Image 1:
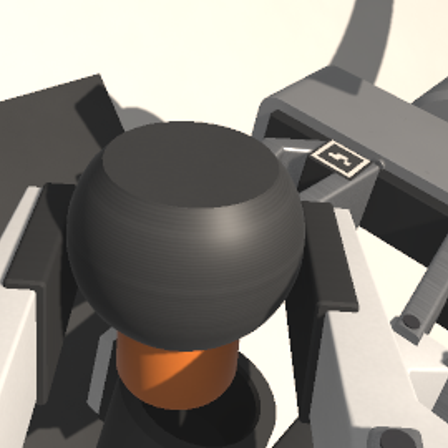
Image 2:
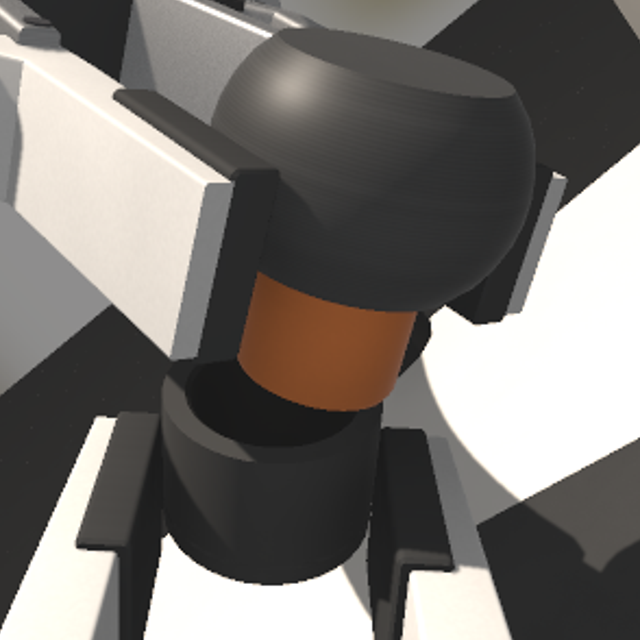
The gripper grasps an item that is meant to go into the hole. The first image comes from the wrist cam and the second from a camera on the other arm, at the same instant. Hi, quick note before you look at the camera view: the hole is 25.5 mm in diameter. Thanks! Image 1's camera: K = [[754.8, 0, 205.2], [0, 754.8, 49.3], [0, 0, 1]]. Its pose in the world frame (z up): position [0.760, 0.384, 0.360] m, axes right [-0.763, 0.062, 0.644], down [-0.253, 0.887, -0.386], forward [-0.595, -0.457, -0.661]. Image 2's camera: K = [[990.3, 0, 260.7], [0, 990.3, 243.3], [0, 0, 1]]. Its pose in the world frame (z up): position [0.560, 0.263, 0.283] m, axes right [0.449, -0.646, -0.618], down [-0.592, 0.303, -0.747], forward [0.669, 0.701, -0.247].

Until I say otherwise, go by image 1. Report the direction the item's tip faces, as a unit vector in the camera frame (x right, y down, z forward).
[-0.07, 0.93, 0.35]
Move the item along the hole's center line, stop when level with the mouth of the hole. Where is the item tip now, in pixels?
(172, 376)
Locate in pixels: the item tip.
(176, 364)
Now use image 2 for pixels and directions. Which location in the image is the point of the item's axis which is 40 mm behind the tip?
(380, 118)
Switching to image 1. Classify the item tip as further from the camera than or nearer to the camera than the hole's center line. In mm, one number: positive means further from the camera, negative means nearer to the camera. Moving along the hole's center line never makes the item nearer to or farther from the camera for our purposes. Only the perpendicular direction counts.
1
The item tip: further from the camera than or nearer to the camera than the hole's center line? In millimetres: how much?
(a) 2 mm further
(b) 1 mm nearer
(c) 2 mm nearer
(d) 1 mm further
d
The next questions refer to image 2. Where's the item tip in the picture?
(313, 367)
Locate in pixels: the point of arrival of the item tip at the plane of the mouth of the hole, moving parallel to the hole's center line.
(312, 385)
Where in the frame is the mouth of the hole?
(273, 390)
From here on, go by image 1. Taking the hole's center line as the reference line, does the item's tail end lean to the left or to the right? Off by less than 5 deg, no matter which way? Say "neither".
Left
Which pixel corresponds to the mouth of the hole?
(198, 390)
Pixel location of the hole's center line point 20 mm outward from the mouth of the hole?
(226, 316)
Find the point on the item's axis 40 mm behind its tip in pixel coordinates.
(188, 198)
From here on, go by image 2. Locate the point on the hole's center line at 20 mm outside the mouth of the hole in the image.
(279, 277)
